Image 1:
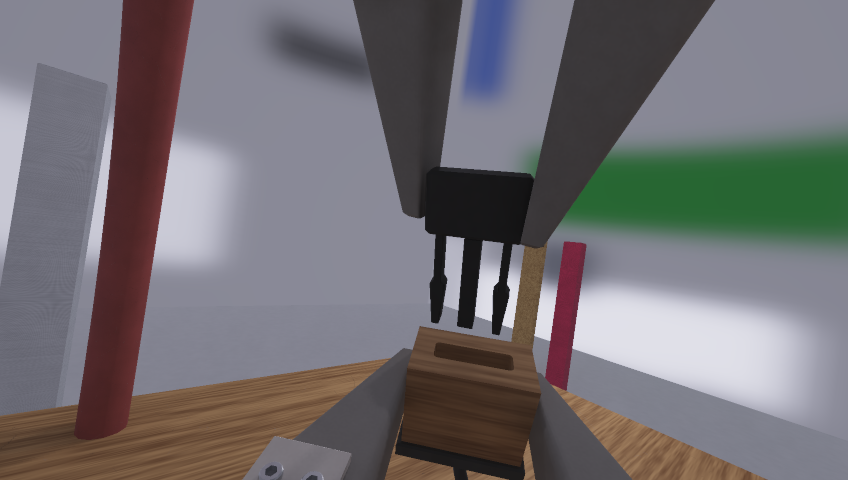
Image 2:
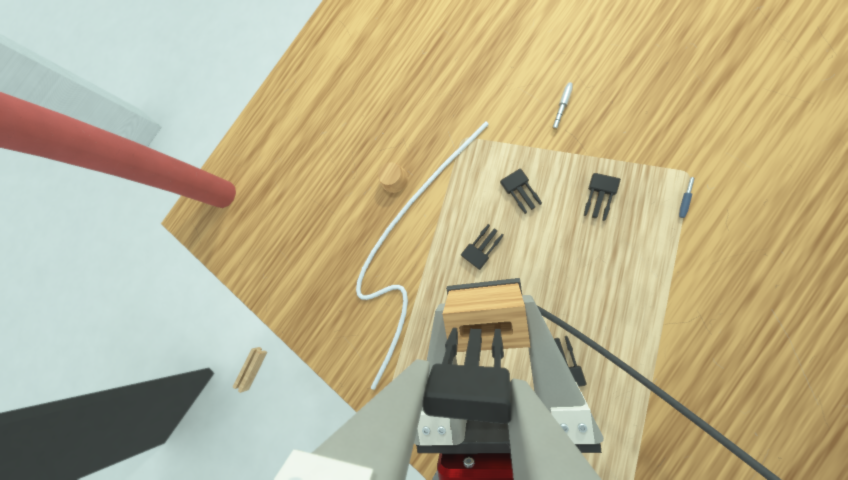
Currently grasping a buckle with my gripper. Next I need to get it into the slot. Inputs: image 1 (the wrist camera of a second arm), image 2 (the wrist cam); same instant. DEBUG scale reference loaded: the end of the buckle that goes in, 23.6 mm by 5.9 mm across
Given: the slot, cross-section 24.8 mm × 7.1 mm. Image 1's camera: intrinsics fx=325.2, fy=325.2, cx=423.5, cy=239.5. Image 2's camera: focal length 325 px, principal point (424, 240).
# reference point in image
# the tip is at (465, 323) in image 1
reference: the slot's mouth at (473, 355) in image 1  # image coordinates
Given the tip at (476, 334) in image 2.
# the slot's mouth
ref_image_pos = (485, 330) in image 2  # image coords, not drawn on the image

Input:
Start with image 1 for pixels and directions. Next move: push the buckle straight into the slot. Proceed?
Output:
No. Tilt the buckle's back end 3 deg to the right, pivoting on its tip. Turn it 6 deg anticlockwise, as seen from its back end. Shift the buckle 4.0 mm to the right and 2.9 mm nearer to the camera. Then guide it straight in.
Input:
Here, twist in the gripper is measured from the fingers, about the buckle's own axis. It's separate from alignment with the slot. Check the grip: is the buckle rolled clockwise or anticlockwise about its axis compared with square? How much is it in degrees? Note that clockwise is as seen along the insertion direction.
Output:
Anticlockwise, 12 deg
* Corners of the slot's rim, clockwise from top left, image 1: (436, 341), (512, 355), (514, 371), (433, 356)
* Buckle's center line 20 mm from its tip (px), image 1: (471, 266)
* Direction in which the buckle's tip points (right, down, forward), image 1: [-0.03, 0.93, 0.37]
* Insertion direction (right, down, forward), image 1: [-0.08, 0.92, 0.37]
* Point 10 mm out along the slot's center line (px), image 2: (485, 340)
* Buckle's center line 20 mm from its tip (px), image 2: (472, 359)
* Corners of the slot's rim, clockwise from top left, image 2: (458, 325), (511, 321), (513, 335), (460, 339)
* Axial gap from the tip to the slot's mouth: 9.4 mm
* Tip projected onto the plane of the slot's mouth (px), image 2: (476, 324)
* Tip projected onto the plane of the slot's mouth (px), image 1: (462, 347)
